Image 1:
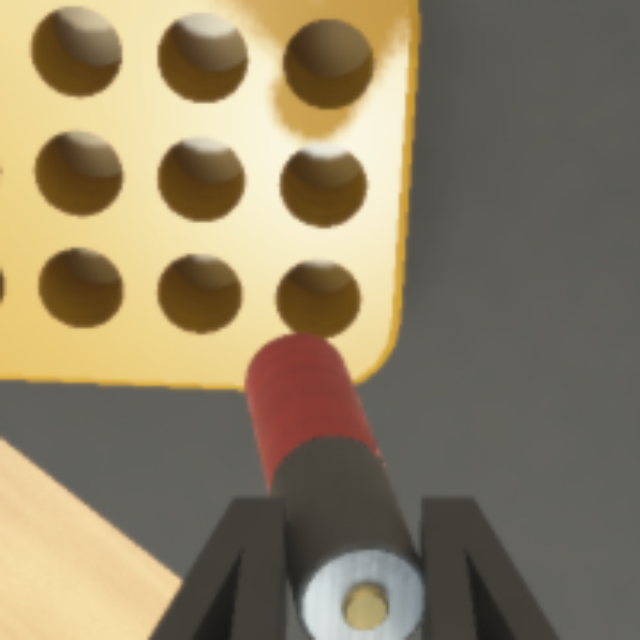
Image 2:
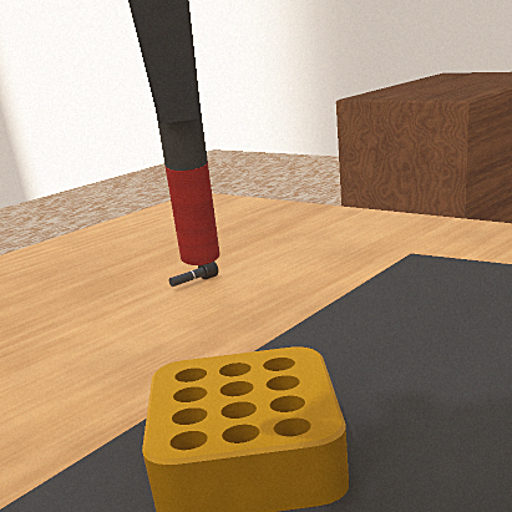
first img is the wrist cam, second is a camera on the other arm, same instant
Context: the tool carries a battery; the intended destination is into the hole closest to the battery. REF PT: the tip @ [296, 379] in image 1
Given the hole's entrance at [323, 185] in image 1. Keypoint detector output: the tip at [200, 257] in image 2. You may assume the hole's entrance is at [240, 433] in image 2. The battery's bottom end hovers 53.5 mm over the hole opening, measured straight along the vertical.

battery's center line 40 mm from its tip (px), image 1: [356, 577]
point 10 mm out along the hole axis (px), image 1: [322, 210]
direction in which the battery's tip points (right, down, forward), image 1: [-0.15, -0.41, 0.90]
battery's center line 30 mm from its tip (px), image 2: [182, 139]
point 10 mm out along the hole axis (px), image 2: [236, 404]
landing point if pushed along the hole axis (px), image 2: [228, 432]
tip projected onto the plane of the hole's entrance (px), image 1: [309, 213]
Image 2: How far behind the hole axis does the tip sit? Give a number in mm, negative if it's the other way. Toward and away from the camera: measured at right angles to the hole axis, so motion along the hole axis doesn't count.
+1.8
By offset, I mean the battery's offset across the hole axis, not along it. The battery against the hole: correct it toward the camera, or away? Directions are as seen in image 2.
toward the camera
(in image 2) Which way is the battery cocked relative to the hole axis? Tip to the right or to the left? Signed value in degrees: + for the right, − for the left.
-1
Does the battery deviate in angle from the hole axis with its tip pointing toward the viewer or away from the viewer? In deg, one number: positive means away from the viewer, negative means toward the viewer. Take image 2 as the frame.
+9
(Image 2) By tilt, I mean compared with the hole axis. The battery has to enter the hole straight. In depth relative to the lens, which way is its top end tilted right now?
Toward the lens
